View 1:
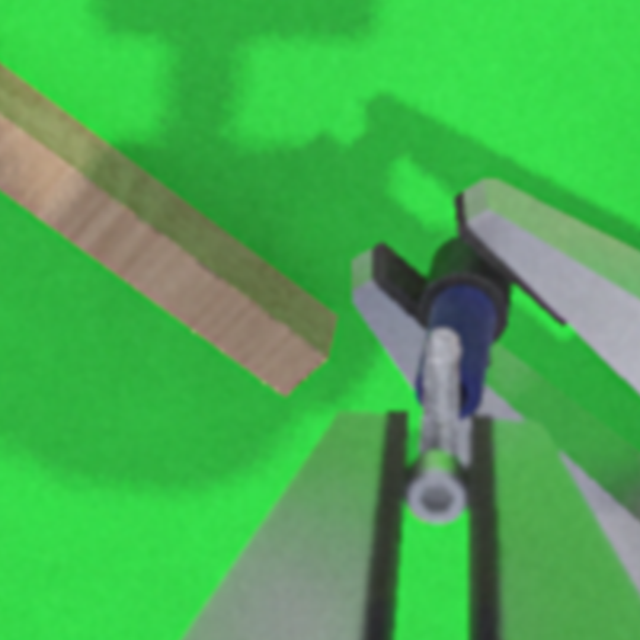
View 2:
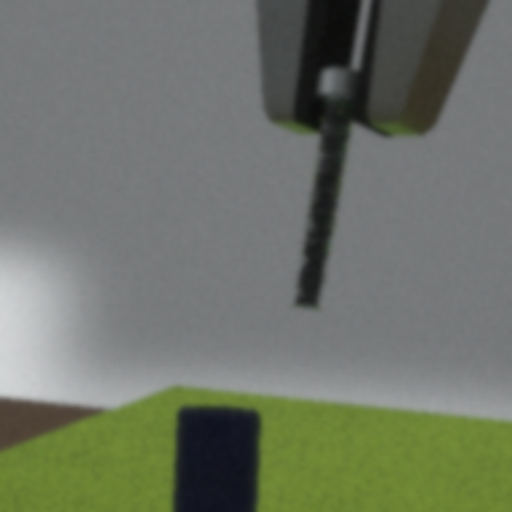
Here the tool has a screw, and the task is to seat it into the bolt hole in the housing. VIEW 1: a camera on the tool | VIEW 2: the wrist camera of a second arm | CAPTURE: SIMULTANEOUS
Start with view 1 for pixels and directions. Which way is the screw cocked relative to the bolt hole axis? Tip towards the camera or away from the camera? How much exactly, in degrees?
away, 5°
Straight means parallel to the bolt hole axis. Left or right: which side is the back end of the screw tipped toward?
Right
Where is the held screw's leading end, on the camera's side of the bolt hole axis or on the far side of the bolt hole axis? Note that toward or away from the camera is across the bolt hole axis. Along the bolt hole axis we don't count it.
camera's side
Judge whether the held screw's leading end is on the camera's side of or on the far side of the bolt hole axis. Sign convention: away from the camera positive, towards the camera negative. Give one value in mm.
-12
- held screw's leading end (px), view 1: (442, 343)
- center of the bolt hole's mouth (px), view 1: (447, 394)
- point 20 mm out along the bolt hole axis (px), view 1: (419, 538)
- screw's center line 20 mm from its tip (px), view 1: (437, 481)
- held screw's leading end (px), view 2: (306, 308)
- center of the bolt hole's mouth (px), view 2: (219, 408)
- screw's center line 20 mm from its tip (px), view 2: (342, 95)
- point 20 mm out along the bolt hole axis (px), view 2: (228, 169)
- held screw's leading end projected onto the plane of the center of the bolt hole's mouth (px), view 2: (302, 404)
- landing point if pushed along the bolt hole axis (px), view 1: (453, 291)
